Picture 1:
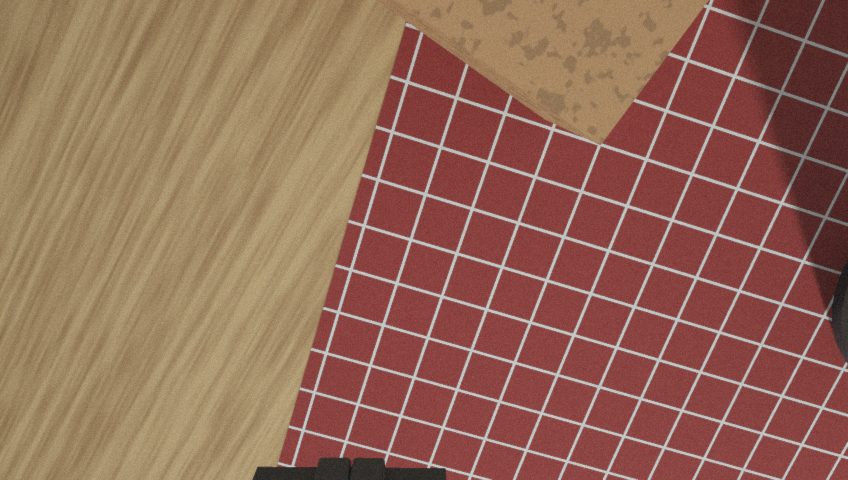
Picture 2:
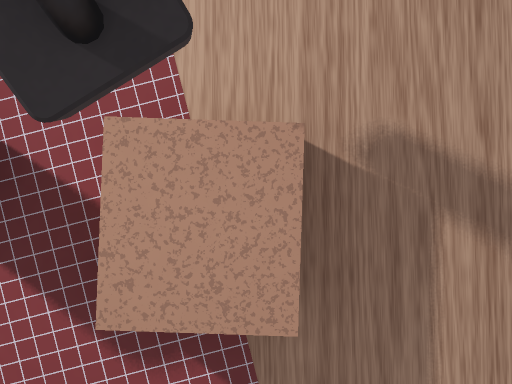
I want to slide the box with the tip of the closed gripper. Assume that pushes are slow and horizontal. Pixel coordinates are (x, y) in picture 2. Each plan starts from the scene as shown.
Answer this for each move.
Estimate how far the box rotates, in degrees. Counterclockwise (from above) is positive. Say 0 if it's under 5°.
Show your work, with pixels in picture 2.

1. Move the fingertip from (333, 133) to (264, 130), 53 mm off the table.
Center of mass: (205, 223)
Looking along the push, its line passes 64 mm right of the center of mass.
Pushing on the right turns it counterclockwise.
Answer: 19

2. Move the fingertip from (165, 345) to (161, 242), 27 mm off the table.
Center of mass: (205, 223)
Looking along the push, its line passes 32 mm left of the center of mass.
Pushing on the left turns it clockwise.
Answer: -21
